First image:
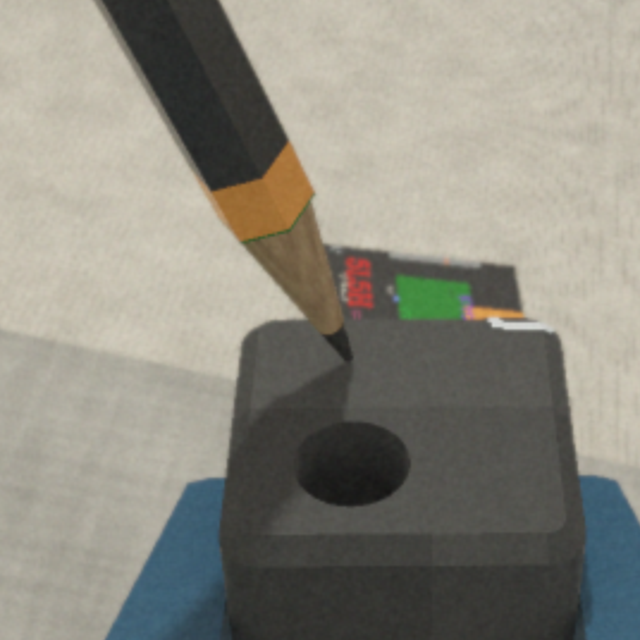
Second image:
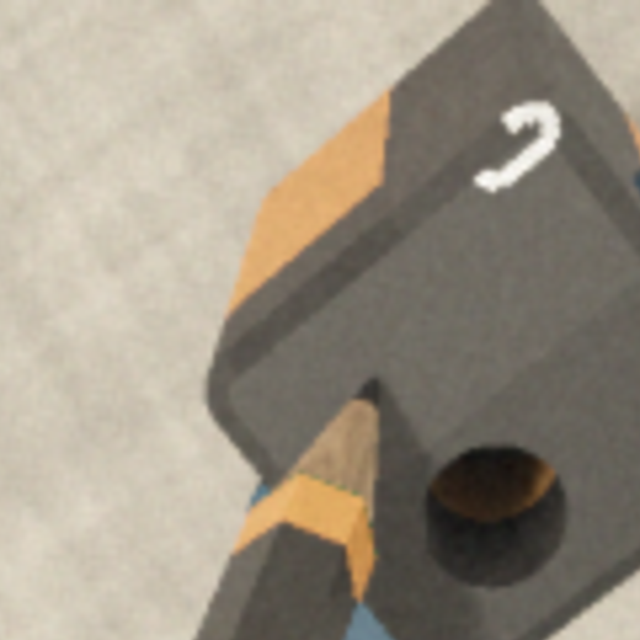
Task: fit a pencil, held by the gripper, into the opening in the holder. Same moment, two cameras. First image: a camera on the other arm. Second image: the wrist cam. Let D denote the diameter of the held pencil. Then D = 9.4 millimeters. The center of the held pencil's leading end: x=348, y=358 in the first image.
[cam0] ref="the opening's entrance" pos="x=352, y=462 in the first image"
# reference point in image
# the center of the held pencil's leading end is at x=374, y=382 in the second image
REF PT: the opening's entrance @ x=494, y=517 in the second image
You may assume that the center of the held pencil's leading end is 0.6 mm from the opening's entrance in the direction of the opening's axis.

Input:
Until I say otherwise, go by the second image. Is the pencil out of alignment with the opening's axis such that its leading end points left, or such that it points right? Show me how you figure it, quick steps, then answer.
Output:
Leading end at x=374, y=382
30 mm back along its center line: x=289, y=590
If it were straight, that would be at x=366, y=474
The difference has a component of 68.7 px left
At about 14.87 px/mm, that's 68.7 / 14.87 = 4.6 mm
Its tail end leans asin(4.6 / 30) = 9° that way, so its leading end points right
Final answer: right
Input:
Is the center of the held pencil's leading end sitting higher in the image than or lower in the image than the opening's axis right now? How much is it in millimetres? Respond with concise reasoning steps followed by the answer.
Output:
Leading end at x=374, y=382, opening at x=494, y=517
Gap along the axis ≈ 0.6 mm
Pushed straight in, it lands at x=374, y=380
Its miss has a component of 131.9 px toward the top of the picture
Scale that way ≈ 13.35 px/mm
Offset = 131.9 / 13.35 = 9.9 mm
Final answer: 9.9 mm higher
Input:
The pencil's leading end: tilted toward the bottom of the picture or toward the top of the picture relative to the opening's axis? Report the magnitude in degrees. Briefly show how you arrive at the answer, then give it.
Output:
Leading end at x=374, y=382
30 mm back along its center line: x=289, y=590
If it were straight, that would be at x=366, y=474
The difference has a component of 125.1 px toward the bottom of the picture
At about 14.69 px/mm, that's 125.1 / 14.69 = 8.5 mm
Its tail end leans asin(8.5 / 30) = 16° that way, so its leading end points toward the top of the picture
Final answer: 16° up
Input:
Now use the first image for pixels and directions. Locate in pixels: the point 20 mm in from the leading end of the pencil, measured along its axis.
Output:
x=275, y=221
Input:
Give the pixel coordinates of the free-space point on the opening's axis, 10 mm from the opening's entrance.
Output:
x=349, y=385
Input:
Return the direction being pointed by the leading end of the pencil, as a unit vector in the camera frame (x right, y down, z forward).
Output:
[0.30, 0.64, 0.70]
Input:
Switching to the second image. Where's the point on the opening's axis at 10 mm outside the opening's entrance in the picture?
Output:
x=495, y=549
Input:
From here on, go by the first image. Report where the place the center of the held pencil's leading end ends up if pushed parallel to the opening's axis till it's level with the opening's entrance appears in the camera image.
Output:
x=348, y=362
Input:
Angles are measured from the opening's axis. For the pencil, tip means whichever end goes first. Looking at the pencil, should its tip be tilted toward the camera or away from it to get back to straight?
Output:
toward
